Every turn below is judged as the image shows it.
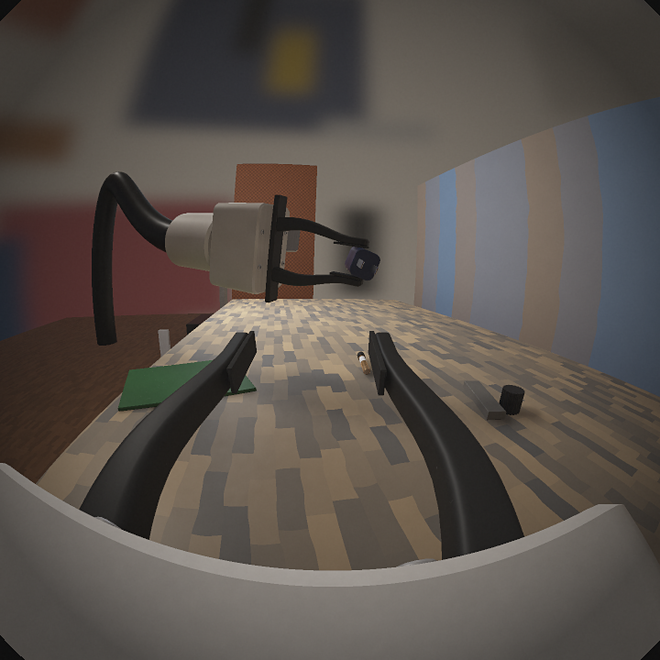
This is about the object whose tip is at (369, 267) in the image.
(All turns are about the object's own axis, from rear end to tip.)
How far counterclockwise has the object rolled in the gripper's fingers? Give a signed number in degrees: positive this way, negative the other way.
-15.1
